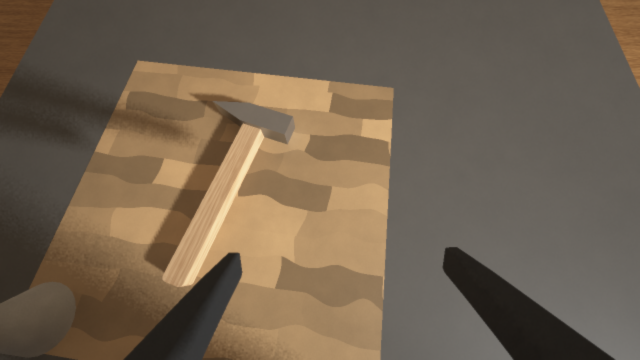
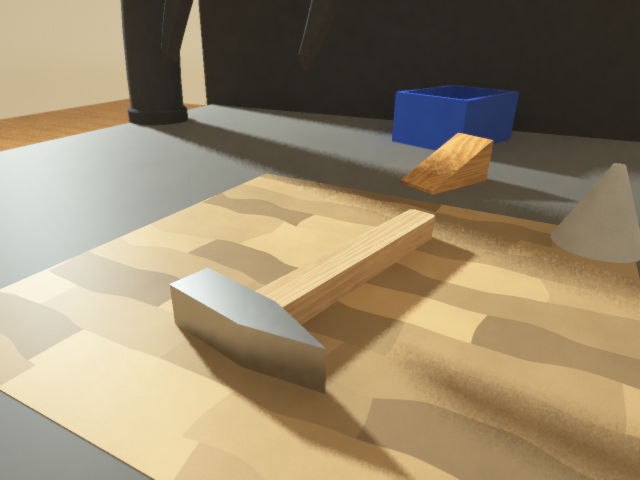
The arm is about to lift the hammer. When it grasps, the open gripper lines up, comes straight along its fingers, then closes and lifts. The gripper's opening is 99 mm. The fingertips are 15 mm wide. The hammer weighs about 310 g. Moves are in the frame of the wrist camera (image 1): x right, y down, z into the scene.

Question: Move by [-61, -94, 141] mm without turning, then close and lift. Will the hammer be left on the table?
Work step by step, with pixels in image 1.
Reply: Open fingertips: [226, 130] and [319, 128]
Their height above the table: 12 mm
Way in: clear.
The fingers overlap it by 16 mm from their tips.
Width at the pads: 53 mm
Once gripped, the pads press on it about 15° from head-on.
Weight: about 310 g
Center of mass: [256, 129]
The pads can hold that.
Answer: No.
